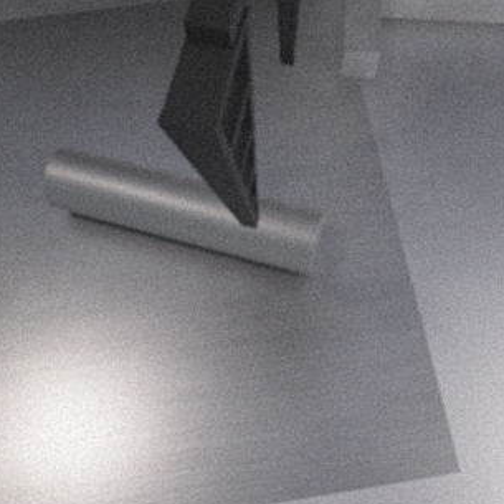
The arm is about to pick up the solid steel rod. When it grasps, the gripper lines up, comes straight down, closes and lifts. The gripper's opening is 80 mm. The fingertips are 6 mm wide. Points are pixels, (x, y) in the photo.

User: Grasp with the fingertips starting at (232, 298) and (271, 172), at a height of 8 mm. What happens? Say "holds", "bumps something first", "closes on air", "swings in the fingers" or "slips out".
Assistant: swings in the fingers
